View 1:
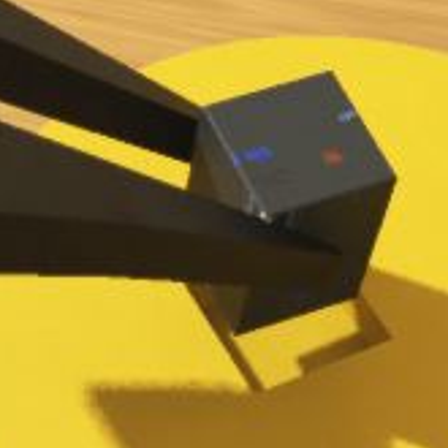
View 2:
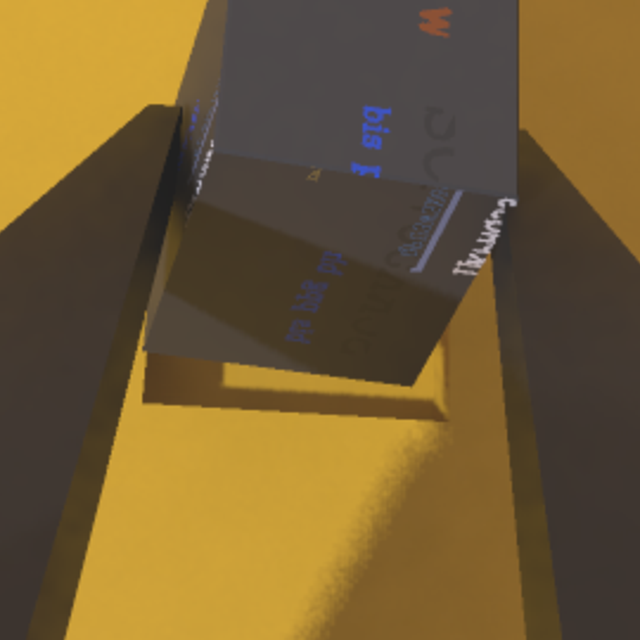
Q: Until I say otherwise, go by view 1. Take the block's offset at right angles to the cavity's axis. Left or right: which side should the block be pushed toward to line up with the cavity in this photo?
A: right
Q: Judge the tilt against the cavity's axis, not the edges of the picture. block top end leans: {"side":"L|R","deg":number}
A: {"side":"R","deg":6.4}
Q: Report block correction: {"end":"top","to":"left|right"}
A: {"end":"top","to":"left"}
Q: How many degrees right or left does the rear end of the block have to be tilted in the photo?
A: 6.4° left.
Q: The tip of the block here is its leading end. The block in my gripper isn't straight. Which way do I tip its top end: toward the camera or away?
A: Away from the camera.
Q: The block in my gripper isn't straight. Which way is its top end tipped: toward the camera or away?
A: Toward the camera.
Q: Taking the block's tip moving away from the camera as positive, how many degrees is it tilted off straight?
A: 3.0°
